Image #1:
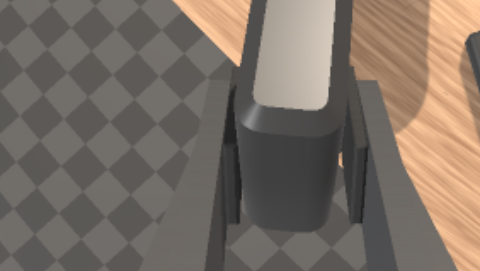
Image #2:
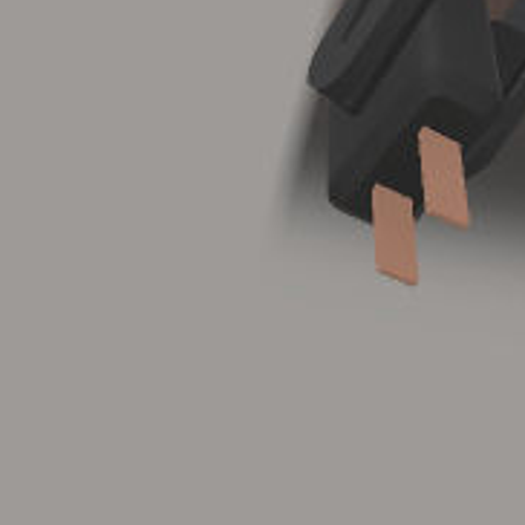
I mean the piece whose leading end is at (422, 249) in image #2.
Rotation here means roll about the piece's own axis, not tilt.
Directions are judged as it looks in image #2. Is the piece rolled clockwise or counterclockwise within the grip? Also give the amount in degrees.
Counterclockwise, 6°
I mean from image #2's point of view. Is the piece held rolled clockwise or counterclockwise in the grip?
Counterclockwise
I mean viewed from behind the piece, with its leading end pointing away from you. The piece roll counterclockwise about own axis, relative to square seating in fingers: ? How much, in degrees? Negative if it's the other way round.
-6
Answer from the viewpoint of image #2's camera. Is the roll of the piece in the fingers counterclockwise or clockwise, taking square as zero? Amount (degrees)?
Counterclockwise, 6°
